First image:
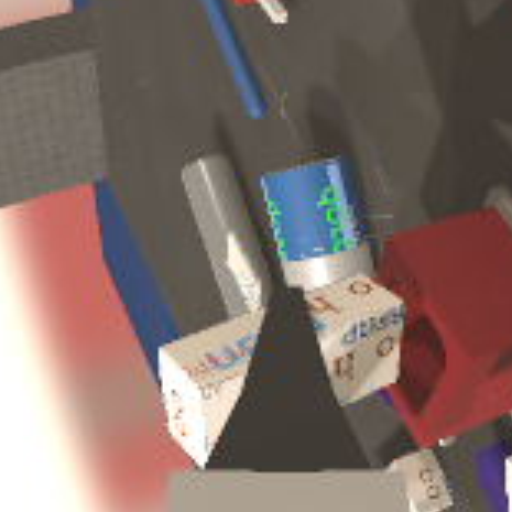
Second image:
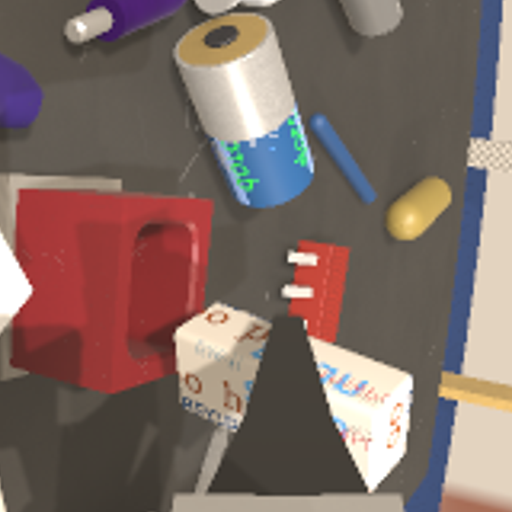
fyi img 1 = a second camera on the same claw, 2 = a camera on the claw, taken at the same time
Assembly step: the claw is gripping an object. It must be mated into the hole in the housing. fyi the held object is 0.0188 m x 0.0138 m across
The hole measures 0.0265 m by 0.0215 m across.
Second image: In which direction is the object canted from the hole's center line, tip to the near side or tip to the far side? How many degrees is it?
6° to the far side
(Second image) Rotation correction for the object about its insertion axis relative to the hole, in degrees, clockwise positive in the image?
+22
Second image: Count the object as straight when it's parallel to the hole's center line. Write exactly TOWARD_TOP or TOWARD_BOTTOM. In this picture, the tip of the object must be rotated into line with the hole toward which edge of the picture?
TOWARD_BOTTOM
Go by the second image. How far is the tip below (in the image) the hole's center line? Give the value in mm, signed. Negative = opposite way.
11.2
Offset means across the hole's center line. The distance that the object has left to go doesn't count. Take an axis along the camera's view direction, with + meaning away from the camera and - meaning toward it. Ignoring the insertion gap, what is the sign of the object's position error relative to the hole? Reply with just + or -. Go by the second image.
+
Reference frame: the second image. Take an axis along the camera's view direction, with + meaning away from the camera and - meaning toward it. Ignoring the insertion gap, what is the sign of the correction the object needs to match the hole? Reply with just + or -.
-
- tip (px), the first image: [377, 326]
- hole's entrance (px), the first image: [405, 348]
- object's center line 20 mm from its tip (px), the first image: [292, 363]
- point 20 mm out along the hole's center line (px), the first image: [319, 378]
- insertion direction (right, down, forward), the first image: [0.90, -0.30, 0.31]
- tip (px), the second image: [200, 355]
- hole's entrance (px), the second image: [164, 290]
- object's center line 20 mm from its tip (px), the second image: [283, 390]
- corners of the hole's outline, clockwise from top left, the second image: [137, 224], [198, 223], [188, 346], [128, 363]
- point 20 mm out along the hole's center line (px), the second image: [253, 305]
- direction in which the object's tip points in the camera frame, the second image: [-0.82, -0.34, 0.46]
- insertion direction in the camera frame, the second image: [-0.90, -0.21, 0.38]
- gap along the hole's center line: 9.1 mm
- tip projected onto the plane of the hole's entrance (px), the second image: [162, 346]
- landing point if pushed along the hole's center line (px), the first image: [417, 313]
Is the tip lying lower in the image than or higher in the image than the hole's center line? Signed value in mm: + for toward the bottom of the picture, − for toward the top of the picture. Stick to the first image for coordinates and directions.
-5.8
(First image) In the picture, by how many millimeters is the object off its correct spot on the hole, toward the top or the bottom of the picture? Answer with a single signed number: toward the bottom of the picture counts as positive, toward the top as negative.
-5.8 mm
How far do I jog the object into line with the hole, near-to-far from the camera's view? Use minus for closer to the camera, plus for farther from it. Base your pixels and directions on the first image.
+10.1 mm
